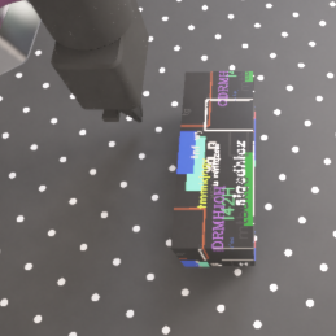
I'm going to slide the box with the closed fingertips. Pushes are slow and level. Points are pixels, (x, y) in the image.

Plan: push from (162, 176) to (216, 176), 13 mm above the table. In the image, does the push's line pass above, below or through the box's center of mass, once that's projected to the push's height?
Through it

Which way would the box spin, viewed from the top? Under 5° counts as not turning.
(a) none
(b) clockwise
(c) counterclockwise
a
